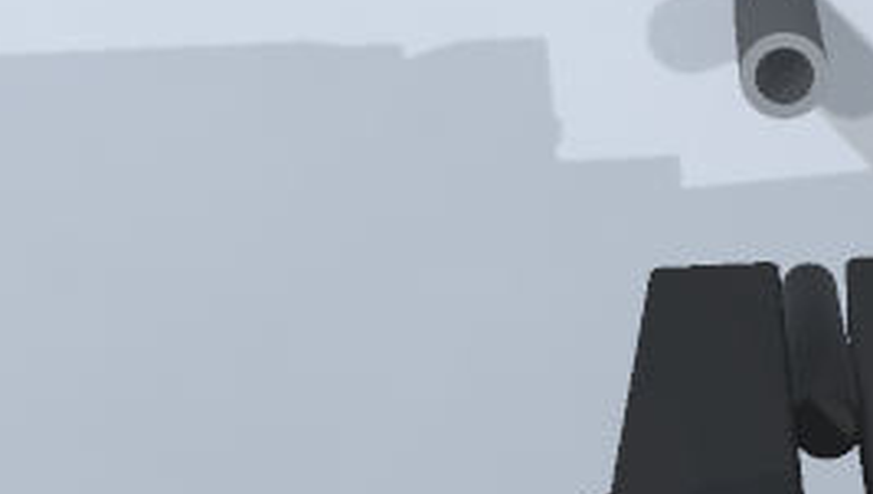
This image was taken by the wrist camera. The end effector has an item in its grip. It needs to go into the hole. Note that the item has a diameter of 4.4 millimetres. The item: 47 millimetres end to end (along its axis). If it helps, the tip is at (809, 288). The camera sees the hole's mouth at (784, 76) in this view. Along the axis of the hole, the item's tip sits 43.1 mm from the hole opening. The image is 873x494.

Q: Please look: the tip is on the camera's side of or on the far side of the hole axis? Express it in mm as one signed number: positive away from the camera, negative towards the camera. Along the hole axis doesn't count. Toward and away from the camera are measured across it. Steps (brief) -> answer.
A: Tip at (809, 288), hole at (784, 76)
Gap along the axis ≈ 43.1 mm
Pushed straight in, it lands at (786, 128)
Its miss has a component of 51.7 px away from the camera
Scale that way ≈ 10.1 px/mm
Offset = 51.7 / 10.1 = 5.1 mm
So: 5.1
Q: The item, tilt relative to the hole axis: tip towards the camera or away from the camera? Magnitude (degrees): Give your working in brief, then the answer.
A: Tip at (809, 288)
30 mm back along its center line: (819, 369)
If it were straight, that would be at (830, 444)
The difference has a component of 72.5 px towards the camera
At about 13.39 px/mm, that's 72.5 / 13.39 = 5.4 mm
Its rear end leans asin(5.4 / 30) = 10° that way, so its tip points away from the camera
So: 10° away
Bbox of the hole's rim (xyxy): [754, 47, 813, 104]
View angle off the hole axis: 16°
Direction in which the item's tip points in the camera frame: [-0.06, -0.17, 0.98]
